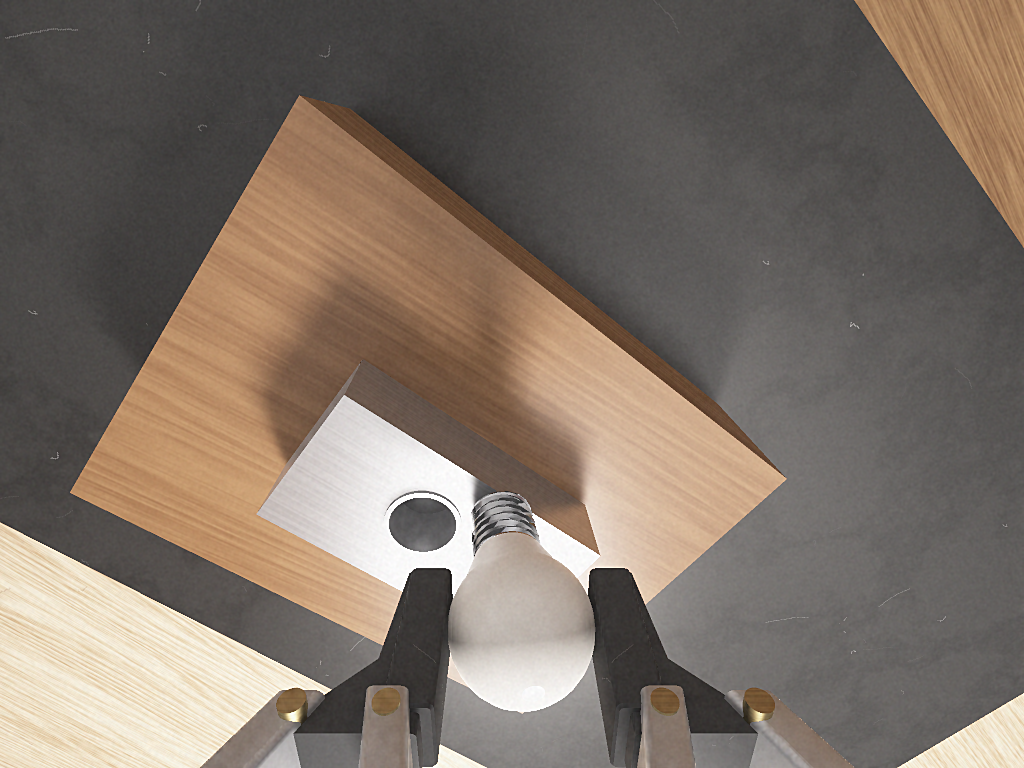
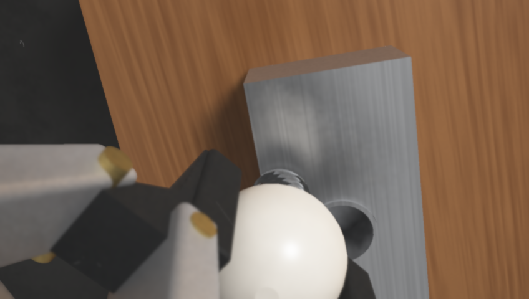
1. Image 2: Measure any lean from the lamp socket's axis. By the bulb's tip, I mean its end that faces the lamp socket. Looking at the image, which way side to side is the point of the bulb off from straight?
Right

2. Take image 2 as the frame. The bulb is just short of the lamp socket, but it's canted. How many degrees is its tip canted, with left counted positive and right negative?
-2°

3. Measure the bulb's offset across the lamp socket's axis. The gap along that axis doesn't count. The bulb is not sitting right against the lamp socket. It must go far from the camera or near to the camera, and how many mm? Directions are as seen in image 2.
Far from the camera, by 14.0 mm.

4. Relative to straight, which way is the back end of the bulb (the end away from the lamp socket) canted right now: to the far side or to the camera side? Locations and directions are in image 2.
Camera side

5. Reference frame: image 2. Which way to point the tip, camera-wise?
Toward the camera.

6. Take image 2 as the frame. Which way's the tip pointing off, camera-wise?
Away from the camera.

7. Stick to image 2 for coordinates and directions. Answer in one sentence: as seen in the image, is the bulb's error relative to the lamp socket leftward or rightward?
Its error is leftward.
